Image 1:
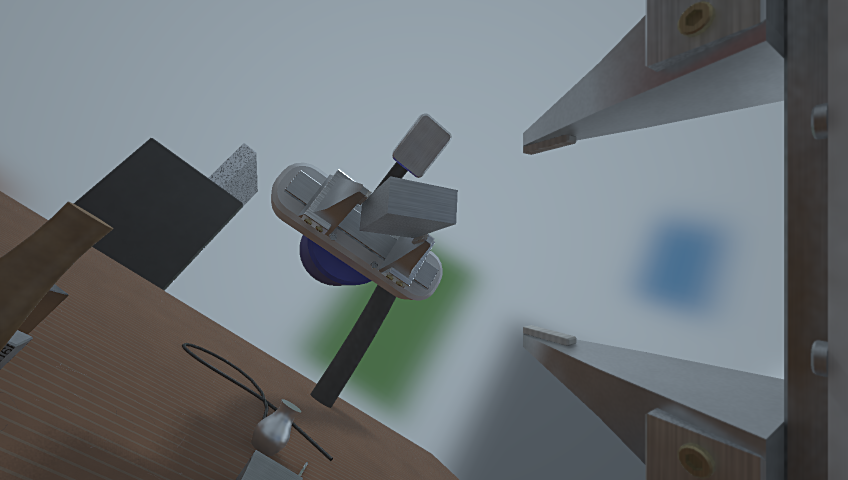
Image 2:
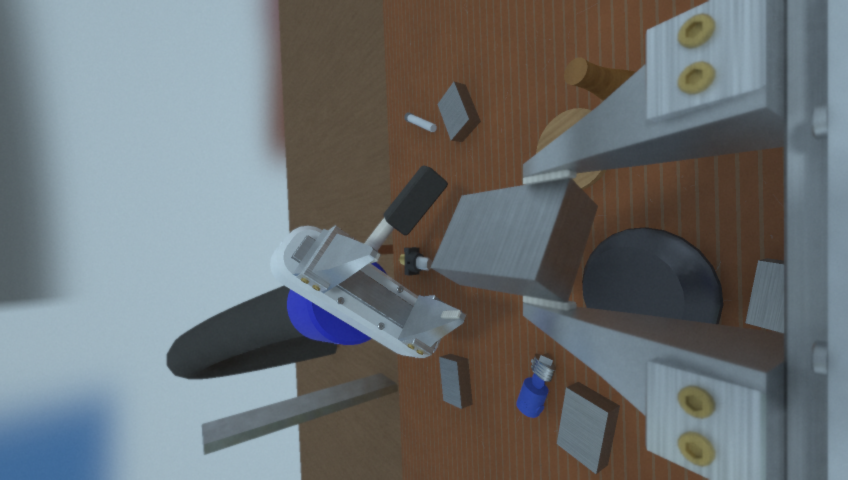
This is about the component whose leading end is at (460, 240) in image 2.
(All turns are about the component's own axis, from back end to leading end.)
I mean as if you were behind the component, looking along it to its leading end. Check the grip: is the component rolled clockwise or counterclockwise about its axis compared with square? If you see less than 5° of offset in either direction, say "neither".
clockwise

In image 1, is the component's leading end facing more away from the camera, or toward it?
toward

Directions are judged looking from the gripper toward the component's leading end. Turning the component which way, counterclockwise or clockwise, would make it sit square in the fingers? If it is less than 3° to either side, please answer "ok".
counterclockwise
